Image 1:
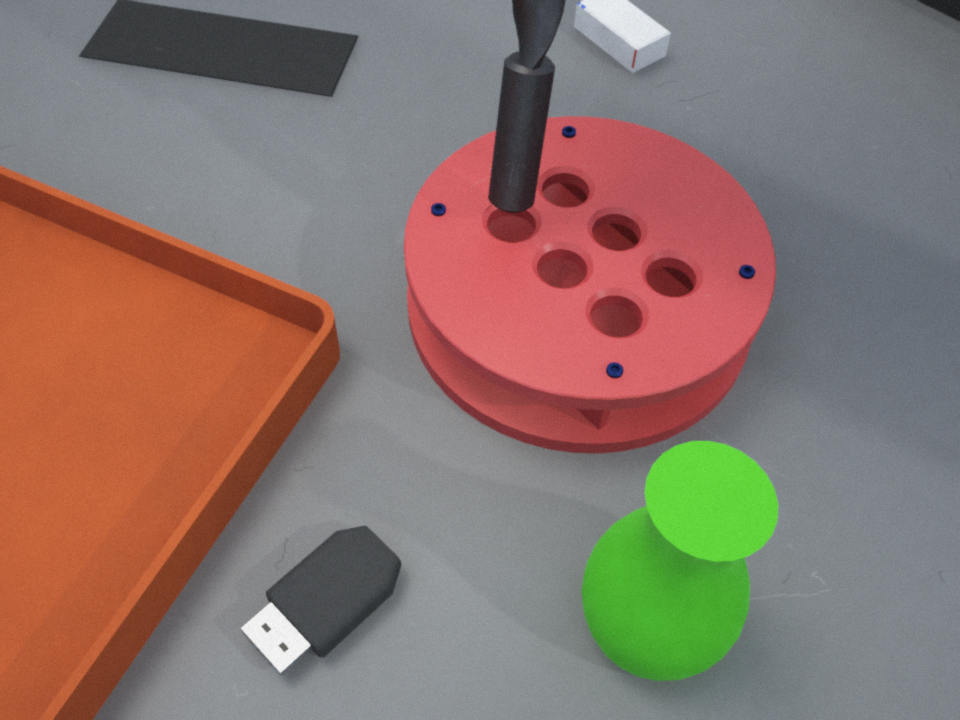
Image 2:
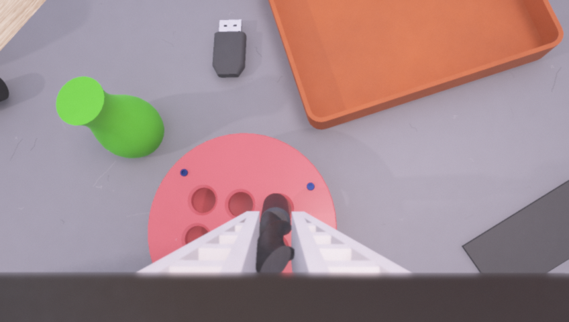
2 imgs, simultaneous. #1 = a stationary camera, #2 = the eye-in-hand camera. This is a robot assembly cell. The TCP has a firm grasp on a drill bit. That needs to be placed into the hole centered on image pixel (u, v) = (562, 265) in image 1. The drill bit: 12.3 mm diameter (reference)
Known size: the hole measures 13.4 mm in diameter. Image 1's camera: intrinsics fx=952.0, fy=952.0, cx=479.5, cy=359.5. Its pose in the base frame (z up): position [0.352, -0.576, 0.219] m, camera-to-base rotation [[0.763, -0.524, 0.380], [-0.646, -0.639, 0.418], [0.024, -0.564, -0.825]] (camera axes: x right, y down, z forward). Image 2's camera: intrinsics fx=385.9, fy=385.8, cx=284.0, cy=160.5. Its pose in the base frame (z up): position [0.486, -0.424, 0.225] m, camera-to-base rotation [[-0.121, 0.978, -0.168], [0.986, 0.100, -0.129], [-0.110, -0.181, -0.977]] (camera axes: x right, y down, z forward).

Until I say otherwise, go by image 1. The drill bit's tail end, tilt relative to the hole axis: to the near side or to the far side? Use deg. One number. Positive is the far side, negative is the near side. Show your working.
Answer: Leading end at [510, 203]
50 mm back along its center line: [536, 14]
If it were straight, that would be at [522, 43]
The difference has a component of 38.7 px to the far side
At about 2.79 px/mm, that's 38.7 / 2.79 = 13.9 mm
Its tail end leans asin(13.9 / 50) = 16° that way, so its leading end points to the near side
Answer: 16

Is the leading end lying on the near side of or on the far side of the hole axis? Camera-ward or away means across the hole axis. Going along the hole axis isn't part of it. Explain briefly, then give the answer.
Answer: Image 1: leading end at [510, 203], hole at [562, 265]
Image 2: leading end at [275, 205], hole at [239, 204]
Let g be the gap along the axis, d the offset away from image 1's camera, and s the offset to the right in image 1
s ≈ -15.3 mm
In image 1 it looks 14.2 mm out along the axis: 0.65 g + 0.76 d + 0.04 s = 14.2
In image 2 it looks -16.7 mm out along the axis: 0.23 g - 0.78 d + 0.57 s = -16.7
Solving: g = 8.1 mm, d = 12.6 mm
Answer: Far side

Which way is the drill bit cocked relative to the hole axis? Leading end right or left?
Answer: Left

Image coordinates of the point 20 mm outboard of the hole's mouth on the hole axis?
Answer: [570, 212]

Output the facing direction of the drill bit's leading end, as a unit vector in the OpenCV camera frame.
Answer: [-0.10, 0.76, 0.64]

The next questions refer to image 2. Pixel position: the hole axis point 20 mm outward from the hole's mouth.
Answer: [230, 201]

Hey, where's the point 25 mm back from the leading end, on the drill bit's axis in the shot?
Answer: [275, 215]

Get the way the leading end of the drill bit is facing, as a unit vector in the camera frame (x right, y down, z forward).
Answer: [-0.02, -0.07, 1.00]

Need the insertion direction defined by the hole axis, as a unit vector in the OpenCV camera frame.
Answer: [0.11, 0.18, 0.98]

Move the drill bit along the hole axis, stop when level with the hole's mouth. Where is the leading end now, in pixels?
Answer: [277, 206]

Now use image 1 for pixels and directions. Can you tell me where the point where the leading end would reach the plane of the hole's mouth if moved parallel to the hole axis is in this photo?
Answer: [509, 223]

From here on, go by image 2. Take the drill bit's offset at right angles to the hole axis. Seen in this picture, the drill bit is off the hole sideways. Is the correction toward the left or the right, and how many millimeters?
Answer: Toward the left, 19.7 mm

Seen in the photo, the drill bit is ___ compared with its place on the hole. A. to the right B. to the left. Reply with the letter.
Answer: A
